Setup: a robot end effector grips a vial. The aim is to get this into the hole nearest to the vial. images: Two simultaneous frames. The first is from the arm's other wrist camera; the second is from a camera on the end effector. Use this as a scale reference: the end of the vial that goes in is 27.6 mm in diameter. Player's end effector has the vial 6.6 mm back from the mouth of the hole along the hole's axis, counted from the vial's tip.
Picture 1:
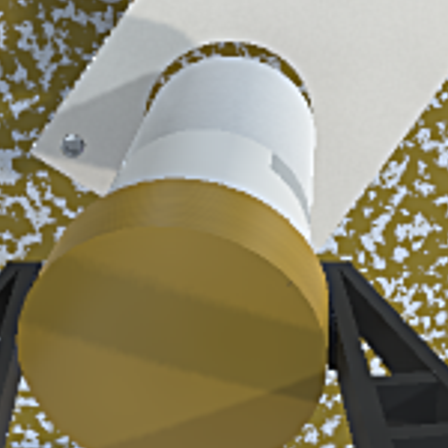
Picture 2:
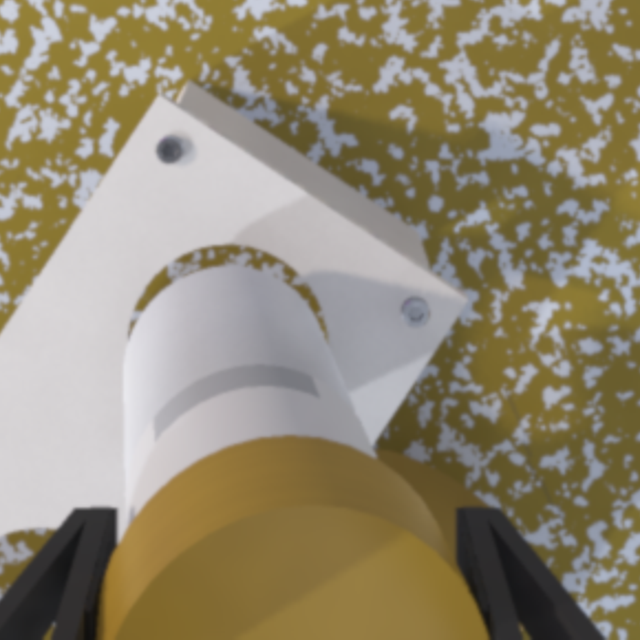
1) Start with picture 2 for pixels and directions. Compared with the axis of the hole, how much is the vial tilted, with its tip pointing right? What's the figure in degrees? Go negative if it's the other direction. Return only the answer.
-8

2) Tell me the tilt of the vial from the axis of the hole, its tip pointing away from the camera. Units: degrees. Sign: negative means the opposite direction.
+1

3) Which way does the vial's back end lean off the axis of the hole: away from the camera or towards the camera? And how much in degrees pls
1 deg towards

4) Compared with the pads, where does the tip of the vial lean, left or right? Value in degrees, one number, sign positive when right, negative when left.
-8

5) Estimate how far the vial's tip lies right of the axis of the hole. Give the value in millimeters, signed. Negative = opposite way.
0.0
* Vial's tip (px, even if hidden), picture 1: (230, 133)
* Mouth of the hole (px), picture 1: (228, 120)
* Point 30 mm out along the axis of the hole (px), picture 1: (237, 190)
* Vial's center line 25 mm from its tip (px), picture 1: (214, 194)
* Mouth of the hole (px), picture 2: (227, 344)
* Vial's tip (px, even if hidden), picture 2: (225, 364)
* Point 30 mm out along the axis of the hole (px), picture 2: (215, 443)
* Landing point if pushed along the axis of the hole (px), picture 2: (227, 345)
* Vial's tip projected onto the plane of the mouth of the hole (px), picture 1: (228, 119)
